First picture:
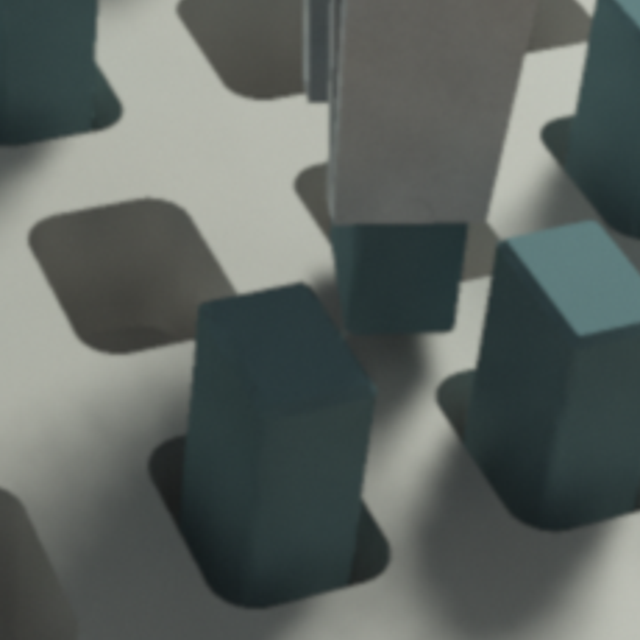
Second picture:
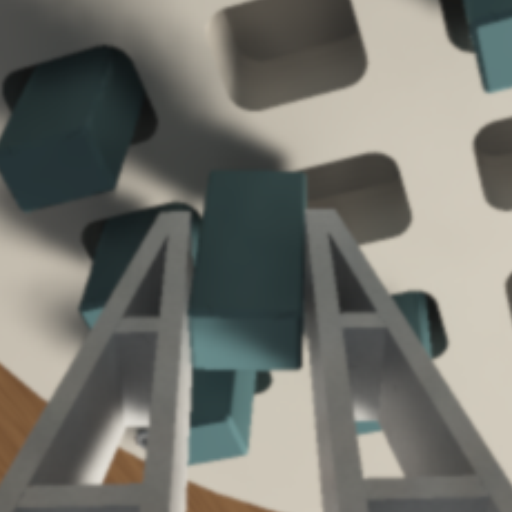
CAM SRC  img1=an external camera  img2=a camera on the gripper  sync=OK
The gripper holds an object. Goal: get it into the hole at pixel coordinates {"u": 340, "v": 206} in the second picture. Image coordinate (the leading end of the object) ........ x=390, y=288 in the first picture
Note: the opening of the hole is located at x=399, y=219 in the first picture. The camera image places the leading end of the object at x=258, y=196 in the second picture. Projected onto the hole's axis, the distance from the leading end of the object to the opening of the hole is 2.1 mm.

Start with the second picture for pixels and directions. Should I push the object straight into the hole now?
Not yet. Turn the object 18° anticlockwise, as seen from its tail end. Move the object 13.7 mm to the right and 2.4 mm further from the camera. Then push it straight in.
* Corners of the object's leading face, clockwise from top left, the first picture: x=336, y=244, x=426, y=243, x=446, y=334, x=352, y=334
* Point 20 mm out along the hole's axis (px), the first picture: x=422, y=61
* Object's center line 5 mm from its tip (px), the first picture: x=394, y=248
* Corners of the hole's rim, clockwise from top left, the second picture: x=260, y=179, x=392, y=146, x=417, y=232, x=291, y=261
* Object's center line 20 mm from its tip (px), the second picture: x=251, y=269
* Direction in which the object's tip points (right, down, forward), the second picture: [0.04, -0.63, 0.78]
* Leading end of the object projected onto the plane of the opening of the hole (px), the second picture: x=258, y=189
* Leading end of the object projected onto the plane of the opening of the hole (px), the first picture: x=388, y=304
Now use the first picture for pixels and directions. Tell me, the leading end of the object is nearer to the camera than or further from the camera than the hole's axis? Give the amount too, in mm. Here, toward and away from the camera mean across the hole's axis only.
Nearer, 13.9 mm
